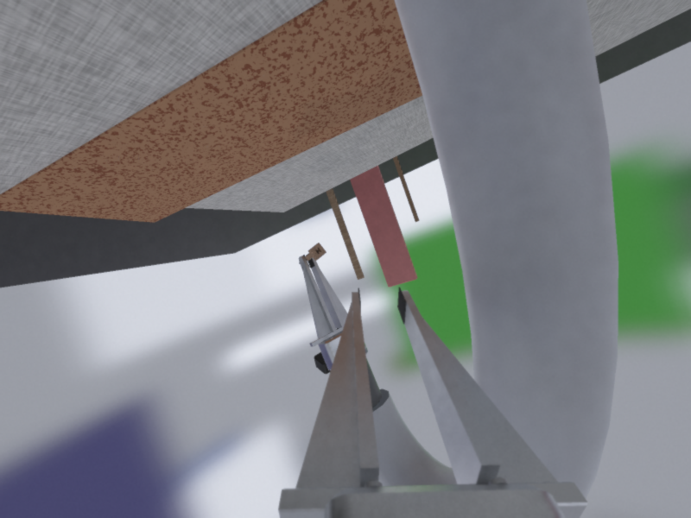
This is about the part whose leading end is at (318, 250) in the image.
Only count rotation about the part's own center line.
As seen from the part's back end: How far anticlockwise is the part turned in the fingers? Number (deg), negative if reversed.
-19
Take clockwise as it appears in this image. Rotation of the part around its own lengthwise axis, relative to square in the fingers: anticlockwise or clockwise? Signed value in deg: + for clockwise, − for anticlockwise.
-19
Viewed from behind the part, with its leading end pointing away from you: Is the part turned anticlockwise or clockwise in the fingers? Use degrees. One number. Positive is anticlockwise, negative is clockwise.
-19
